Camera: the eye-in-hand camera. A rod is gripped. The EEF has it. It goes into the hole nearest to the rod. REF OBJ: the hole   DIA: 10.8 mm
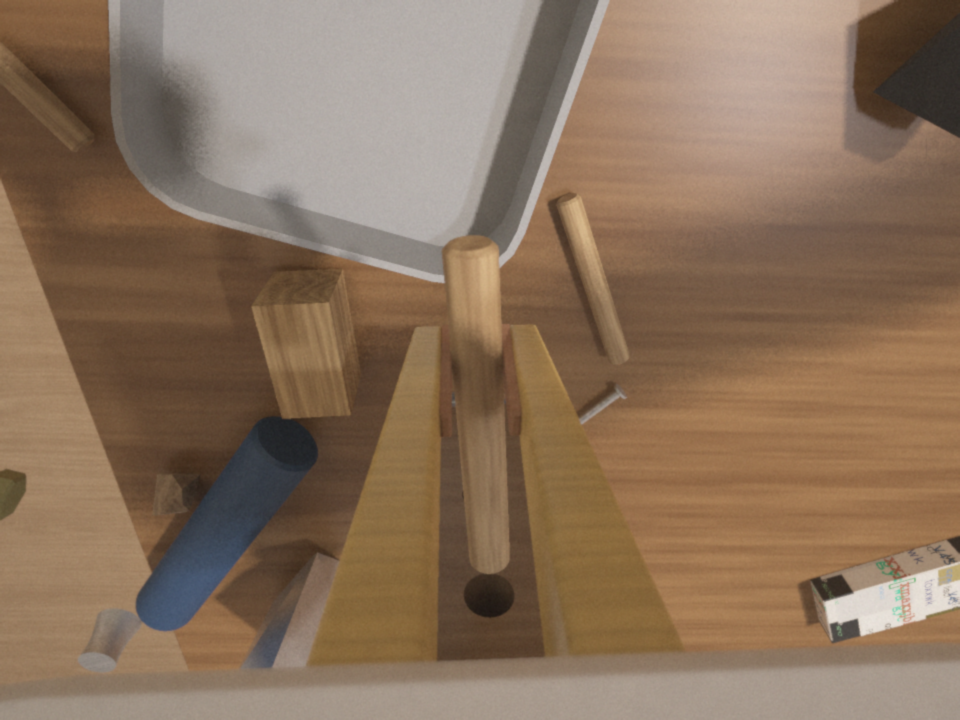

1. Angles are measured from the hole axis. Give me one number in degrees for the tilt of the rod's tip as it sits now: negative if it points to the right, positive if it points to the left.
-4°
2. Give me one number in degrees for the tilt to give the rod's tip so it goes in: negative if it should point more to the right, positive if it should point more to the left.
+4°
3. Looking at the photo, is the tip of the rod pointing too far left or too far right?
It's pointing too far right.
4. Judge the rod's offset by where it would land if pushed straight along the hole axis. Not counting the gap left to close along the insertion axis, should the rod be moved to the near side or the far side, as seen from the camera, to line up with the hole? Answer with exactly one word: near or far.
near
